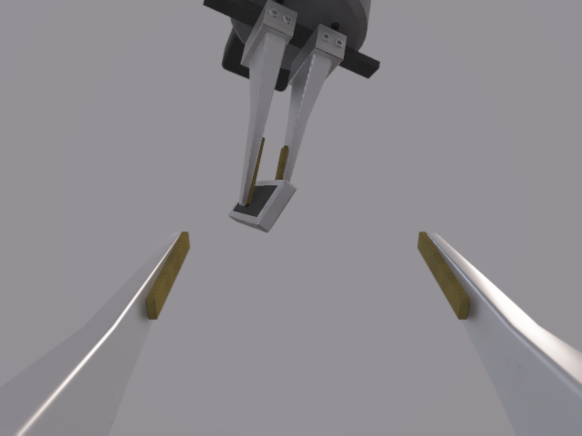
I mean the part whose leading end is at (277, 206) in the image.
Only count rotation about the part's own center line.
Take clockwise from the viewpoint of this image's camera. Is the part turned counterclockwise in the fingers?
No

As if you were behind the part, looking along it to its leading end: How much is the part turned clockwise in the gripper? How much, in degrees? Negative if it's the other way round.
-17

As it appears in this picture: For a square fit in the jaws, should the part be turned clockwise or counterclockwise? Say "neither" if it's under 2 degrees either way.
Counterclockwise
